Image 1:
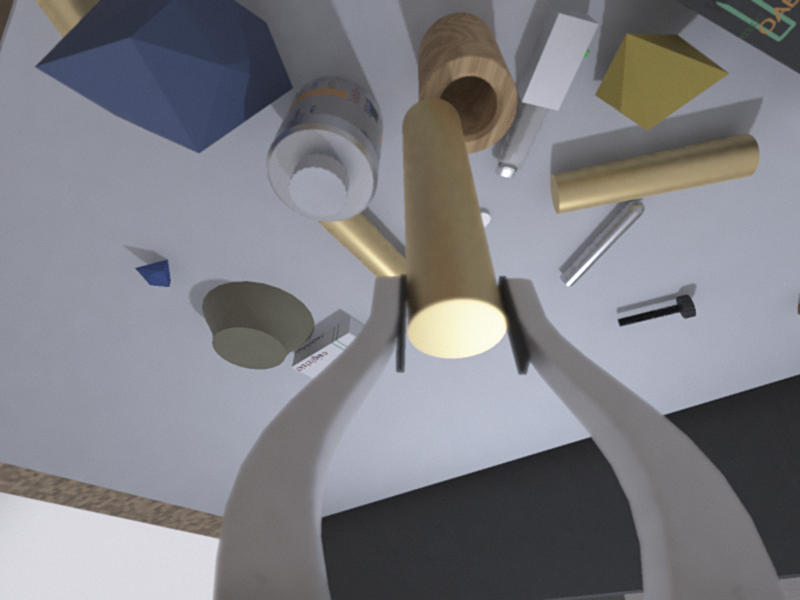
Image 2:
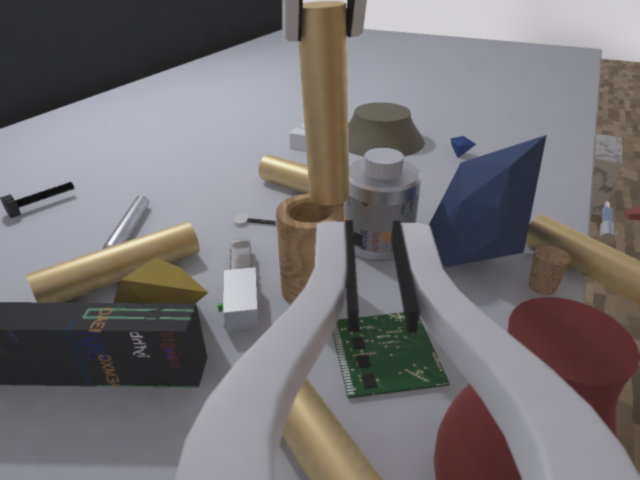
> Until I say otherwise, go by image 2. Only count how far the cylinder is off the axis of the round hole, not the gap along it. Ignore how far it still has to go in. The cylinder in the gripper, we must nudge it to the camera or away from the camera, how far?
To the camera, 11.4 mm.

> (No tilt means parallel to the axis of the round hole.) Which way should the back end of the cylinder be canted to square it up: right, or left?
It should be canted right.

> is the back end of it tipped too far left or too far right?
left

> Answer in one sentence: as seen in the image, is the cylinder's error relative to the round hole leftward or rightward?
Its error is rightward.

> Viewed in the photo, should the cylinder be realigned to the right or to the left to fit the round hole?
Left
